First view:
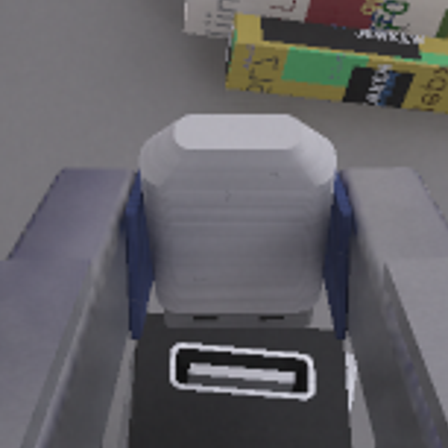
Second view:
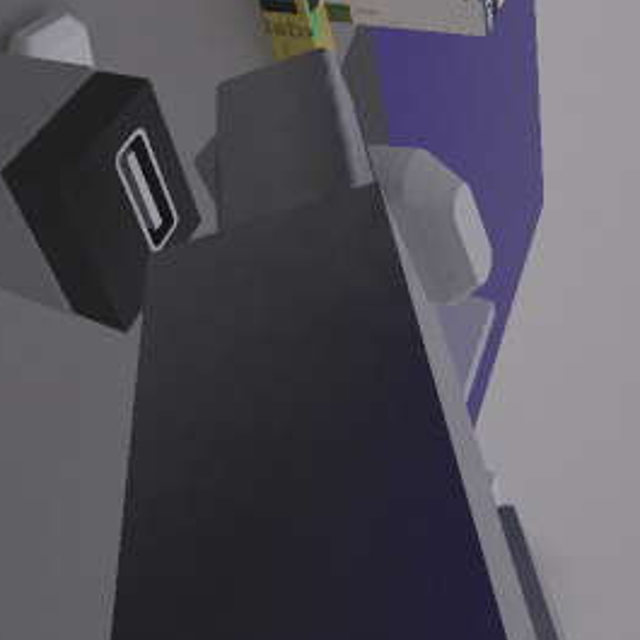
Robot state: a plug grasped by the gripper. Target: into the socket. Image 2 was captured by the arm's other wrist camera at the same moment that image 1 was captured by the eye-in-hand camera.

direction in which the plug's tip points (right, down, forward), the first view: [-0.01, 0.61, 0.80]
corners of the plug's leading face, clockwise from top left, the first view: (166, 292), (310, 291), (312, 328), (164, 328)
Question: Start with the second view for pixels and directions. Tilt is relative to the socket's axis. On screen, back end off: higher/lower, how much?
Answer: Higher, 4°
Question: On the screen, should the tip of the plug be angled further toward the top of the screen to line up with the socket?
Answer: Yes
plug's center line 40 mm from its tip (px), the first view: (238, 168)
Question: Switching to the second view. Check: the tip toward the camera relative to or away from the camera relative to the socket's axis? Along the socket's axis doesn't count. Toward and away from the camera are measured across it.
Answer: toward
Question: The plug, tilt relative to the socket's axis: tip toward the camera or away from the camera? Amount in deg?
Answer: away, 9°
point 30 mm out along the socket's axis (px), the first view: (271, 285)
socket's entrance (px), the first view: (243, 371)
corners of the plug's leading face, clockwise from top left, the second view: (213, 132), (264, 232), (245, 262), (191, 161)
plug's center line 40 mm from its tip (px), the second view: (424, 227)
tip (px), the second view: (229, 198)
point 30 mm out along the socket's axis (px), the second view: (273, 224)
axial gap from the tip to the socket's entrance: 21.5 mm
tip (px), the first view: (238, 309)
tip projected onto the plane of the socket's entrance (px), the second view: (141, 177)
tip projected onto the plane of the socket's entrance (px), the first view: (220, 369)
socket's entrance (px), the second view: (148, 192)
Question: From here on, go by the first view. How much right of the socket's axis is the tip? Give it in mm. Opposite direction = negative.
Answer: -4.4
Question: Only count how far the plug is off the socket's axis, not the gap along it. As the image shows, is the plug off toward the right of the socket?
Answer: No
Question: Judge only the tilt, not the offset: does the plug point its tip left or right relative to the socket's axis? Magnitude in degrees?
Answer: right, 9°
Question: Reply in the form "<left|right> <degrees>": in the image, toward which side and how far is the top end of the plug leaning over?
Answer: left 9
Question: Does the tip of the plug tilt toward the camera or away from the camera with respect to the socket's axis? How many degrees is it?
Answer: away, 4°
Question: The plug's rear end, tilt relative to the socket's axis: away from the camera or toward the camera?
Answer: toward
